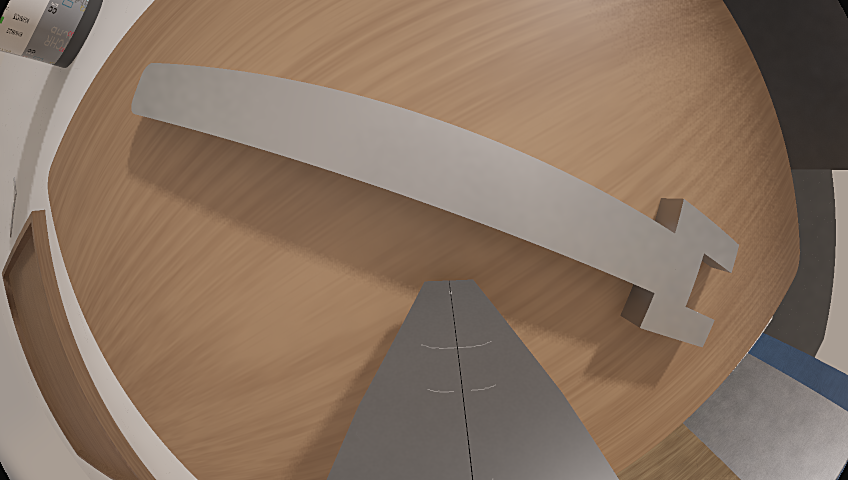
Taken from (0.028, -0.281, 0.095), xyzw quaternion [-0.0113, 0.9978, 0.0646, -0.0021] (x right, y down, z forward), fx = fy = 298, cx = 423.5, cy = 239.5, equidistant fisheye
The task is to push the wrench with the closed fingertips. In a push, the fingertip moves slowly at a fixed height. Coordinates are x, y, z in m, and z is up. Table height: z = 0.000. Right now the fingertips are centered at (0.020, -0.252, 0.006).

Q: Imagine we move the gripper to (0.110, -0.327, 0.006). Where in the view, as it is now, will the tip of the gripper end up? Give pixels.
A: (210, 83)

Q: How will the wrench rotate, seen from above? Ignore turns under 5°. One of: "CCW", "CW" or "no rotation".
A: CW
